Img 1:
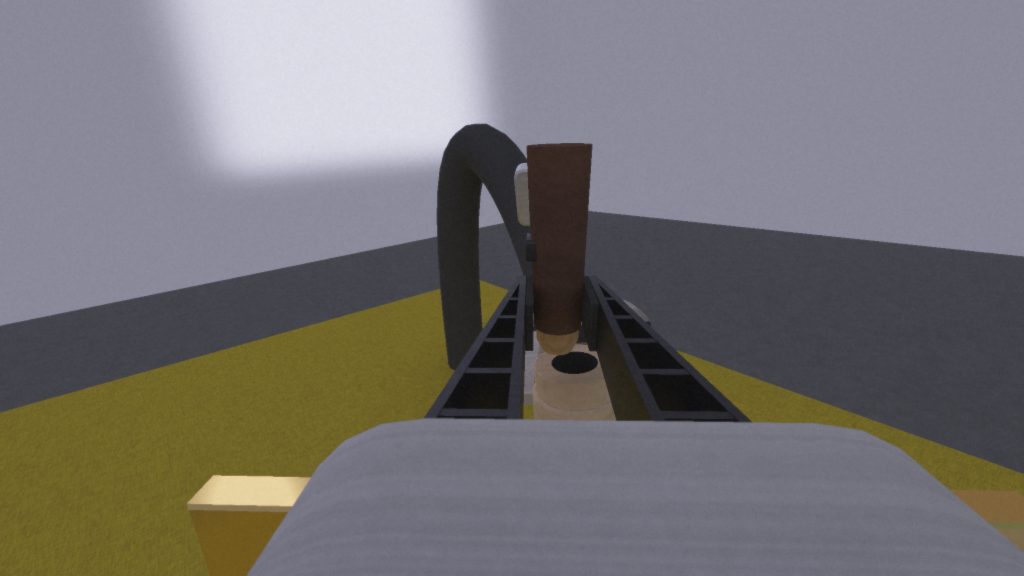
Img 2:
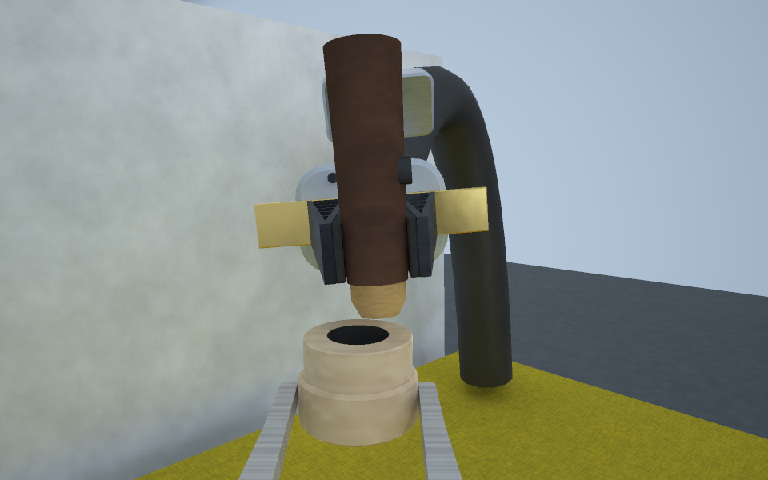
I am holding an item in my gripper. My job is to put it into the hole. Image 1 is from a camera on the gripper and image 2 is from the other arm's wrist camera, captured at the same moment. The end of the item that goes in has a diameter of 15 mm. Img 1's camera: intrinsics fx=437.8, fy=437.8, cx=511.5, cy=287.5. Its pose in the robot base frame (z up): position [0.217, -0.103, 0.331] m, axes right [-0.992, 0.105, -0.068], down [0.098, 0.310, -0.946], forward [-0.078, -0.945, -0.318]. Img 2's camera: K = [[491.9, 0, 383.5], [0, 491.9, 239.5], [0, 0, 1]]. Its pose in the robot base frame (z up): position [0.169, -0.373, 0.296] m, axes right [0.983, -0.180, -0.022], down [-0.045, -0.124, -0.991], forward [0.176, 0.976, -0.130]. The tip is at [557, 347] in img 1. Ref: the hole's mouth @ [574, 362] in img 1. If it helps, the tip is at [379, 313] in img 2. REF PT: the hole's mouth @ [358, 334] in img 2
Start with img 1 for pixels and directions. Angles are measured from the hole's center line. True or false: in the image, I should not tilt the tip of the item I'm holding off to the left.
True
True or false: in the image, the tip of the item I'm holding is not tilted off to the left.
False
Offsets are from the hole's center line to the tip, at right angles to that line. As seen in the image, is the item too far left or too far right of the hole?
Too far left
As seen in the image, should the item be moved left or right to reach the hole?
Right
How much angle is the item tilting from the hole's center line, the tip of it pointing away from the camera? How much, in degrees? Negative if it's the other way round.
1.9
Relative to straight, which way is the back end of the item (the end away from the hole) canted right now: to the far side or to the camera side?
Camera side
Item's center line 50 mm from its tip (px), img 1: [558, 211]
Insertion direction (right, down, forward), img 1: [0.09, 0.94, 0.32]
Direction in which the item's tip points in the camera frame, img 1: [0.03, 0.93, 0.36]
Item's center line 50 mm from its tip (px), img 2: [367, 127]
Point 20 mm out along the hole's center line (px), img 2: [357, 262]
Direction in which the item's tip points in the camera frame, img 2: [0.06, 0.99, 0.09]
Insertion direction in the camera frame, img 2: [0.00, 0.99, 0.13]
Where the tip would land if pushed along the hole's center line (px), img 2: [379, 334]
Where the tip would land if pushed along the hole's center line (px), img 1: [558, 362]
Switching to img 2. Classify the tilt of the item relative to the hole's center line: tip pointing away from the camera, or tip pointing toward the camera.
Toward
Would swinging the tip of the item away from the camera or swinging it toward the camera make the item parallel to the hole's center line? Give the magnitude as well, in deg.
Away, 2.1 degrees
